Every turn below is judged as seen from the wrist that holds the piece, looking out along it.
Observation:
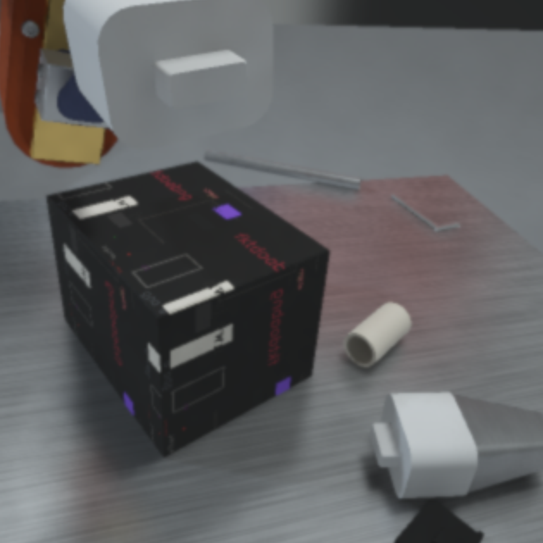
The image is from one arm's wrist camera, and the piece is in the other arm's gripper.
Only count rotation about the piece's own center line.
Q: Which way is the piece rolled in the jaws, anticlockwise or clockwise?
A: Clockwise
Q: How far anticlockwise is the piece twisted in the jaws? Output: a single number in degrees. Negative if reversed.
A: -18
